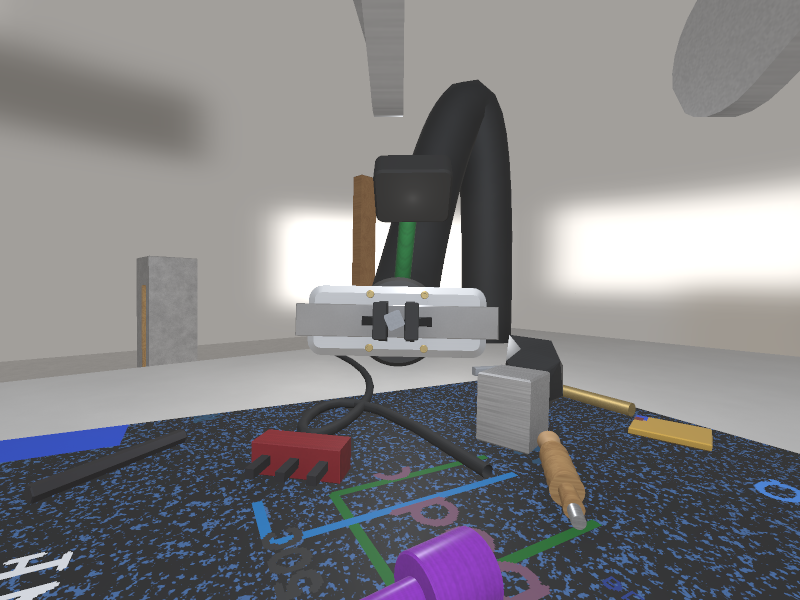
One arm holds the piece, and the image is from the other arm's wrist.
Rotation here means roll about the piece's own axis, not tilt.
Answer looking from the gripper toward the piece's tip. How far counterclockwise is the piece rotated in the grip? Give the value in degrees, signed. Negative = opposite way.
-24

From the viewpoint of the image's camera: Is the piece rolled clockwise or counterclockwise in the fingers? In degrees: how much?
counterclockwise, 24 degrees

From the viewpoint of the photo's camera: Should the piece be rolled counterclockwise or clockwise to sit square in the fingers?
clockwise

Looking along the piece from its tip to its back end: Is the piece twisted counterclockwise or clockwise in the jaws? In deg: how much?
counterclockwise, 24 degrees
